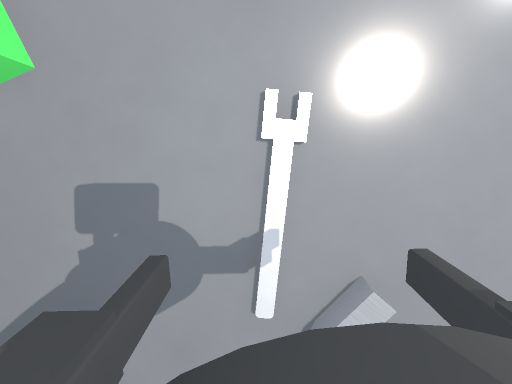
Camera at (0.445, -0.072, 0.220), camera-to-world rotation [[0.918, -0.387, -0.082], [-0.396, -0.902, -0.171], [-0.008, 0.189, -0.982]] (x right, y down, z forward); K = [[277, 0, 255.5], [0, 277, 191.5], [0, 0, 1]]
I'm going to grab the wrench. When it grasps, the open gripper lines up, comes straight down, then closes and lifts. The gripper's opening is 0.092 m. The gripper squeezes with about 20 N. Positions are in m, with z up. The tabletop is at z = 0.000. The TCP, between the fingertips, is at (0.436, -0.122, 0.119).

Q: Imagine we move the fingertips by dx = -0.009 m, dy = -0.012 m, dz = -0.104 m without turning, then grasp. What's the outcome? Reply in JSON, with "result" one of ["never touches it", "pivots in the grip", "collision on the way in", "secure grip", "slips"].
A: {"result": "never touches it"}
